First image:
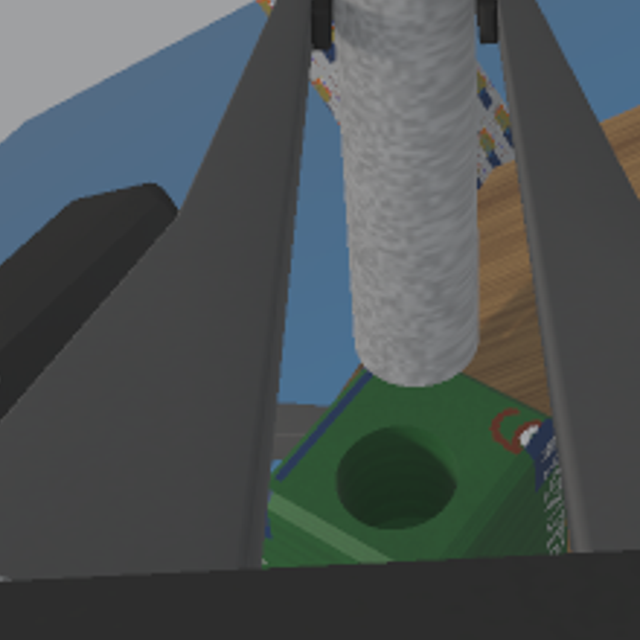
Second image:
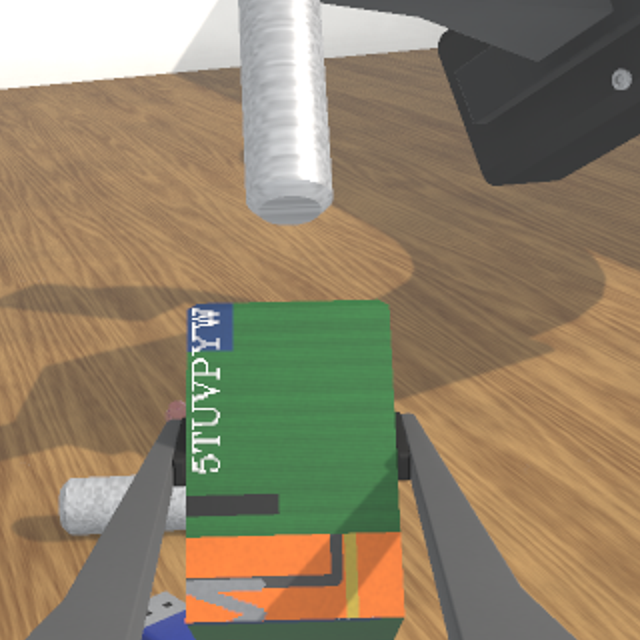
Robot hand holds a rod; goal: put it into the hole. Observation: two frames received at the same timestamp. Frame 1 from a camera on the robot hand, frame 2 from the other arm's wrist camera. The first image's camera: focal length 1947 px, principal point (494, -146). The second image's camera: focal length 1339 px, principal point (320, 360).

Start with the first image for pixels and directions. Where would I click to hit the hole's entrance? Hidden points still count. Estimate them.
(397, 476)

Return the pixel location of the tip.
(417, 348)

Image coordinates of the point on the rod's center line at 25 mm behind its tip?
(411, 194)

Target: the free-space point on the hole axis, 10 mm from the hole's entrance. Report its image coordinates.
(390, 423)

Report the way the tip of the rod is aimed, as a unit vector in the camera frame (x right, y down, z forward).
[0.00, 0.81, 0.58]

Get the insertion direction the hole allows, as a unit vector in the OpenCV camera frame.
[0.04, 0.81, 0.58]

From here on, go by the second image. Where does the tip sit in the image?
(290, 211)

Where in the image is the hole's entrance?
(312, 331)

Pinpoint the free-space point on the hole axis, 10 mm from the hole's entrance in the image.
(310, 272)

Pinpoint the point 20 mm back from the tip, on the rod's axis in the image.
(284, 105)

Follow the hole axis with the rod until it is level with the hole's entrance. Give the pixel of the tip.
(293, 338)

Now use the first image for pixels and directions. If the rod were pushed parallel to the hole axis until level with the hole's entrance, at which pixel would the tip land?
(429, 469)

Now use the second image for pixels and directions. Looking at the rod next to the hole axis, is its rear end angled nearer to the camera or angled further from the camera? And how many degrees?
further, 2°

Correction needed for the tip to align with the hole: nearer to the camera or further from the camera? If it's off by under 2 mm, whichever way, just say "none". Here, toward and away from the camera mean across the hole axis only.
nearer

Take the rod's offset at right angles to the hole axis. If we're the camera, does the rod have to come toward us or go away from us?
toward us

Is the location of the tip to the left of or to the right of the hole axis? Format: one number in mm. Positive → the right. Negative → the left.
-3.0

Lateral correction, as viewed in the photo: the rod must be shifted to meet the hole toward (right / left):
Right

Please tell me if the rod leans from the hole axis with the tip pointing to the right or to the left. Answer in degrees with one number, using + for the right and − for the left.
1

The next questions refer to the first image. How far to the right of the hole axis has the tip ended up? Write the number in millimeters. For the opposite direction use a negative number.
4.0

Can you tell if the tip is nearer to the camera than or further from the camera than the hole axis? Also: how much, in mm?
further, 0.5 mm
